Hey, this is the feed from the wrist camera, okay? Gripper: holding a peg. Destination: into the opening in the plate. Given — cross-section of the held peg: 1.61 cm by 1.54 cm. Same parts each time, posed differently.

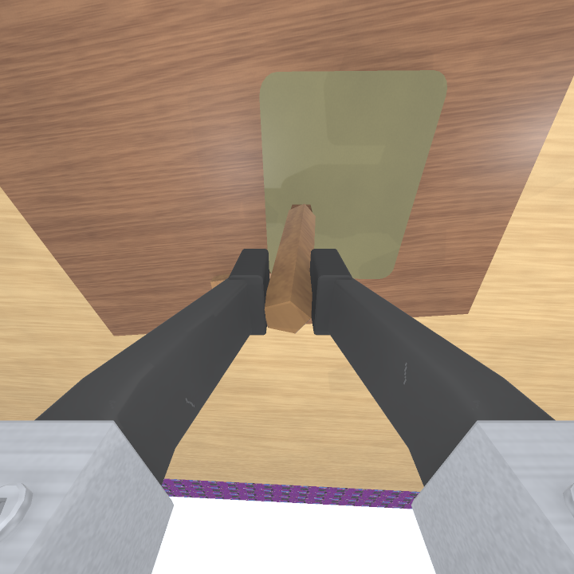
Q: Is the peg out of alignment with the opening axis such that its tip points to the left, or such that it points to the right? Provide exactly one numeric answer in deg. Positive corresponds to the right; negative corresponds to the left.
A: +5
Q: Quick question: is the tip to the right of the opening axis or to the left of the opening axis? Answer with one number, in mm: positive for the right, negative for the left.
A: -0.2
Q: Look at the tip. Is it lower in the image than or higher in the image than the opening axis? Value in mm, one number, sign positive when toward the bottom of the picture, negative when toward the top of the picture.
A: -3.7
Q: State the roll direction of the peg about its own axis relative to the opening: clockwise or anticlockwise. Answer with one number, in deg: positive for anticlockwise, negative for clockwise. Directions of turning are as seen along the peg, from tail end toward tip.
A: +25
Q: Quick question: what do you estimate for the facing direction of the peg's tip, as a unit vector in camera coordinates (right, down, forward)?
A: [0.12, -0.66, 0.74]

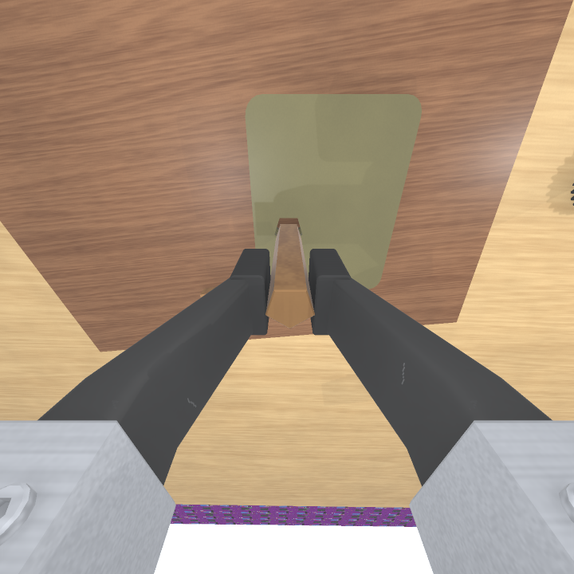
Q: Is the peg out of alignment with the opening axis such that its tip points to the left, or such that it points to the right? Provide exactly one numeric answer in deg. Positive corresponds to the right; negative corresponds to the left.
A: 0
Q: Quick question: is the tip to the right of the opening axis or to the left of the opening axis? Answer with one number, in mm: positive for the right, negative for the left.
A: 0.0
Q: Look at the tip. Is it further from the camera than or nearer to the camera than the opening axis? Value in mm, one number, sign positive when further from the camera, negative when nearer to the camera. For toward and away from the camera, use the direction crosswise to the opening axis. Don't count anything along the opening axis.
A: 0.0
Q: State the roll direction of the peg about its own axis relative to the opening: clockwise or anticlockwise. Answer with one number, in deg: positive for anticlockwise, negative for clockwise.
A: 0
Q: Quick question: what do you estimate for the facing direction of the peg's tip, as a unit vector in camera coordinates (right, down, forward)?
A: [0.00, -0.50, 0.86]
